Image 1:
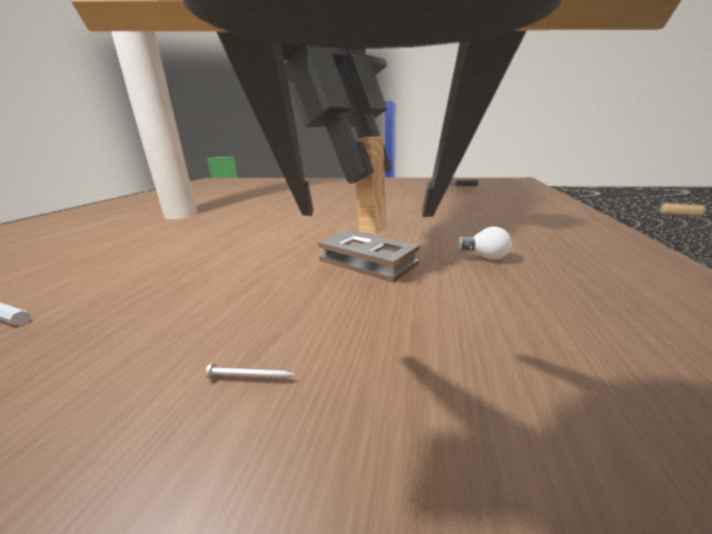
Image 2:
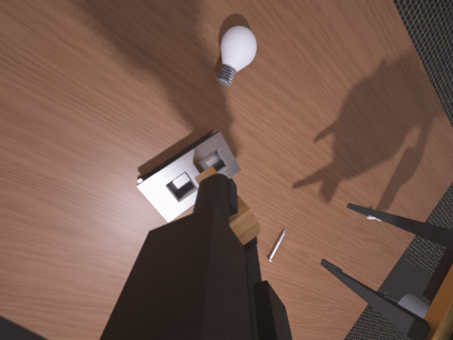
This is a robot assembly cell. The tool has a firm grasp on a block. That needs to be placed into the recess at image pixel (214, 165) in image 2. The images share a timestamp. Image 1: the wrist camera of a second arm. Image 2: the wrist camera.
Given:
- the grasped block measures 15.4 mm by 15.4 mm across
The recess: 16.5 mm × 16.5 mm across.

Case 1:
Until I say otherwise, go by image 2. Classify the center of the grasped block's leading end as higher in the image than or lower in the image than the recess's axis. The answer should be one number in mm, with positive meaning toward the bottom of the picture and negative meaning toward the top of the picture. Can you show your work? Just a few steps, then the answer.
Tip at (208, 179), recess at (214, 165)
Gap along the axis ≈ 13.0 mm
Pushed straight in, it lands at (203, 174)
Its miss has a component of 8.1 px toward the bottom of the picture
Scale that way ≈ 1.18 px/mm
Offset = 8.1 / 1.18 = 6.9 mm
Final answer: 6.9

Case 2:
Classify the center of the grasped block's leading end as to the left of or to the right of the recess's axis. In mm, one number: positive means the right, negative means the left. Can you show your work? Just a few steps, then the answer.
Tip at (208, 179), recess at (214, 165)
Gap along the axis ≈ 13.0 mm
Pushed straight in, it lands at (203, 174)
Its miss has a component of 11.0 px to the left
Scale that way ≈ 1.19 px/mm
Offset = 11.0 / 1.19 = 9.2 mm
Final answer: -9.2

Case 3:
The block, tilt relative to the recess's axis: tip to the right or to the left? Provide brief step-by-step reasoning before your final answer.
Tip at (208, 179)
50 mm back along its center line: (231, 212)
If it were straight, that would be at (234, 209)
The difference has a component of 3.6 px to the left
At about 1.75 px/mm, that's 3.6 / 1.75 = 2.1 mm
Its tail end leans asin(2.1 / 50) = 2° that way, so its tip points to the right
Final answer: right
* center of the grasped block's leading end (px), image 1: (373, 230)
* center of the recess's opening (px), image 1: (386, 248)
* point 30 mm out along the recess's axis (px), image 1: (386, 210)
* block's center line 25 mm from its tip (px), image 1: (371, 198)
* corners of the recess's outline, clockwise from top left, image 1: (371, 249), (383, 243), (401, 247), (389, 254)
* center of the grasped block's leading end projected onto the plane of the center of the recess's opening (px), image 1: (373, 246)
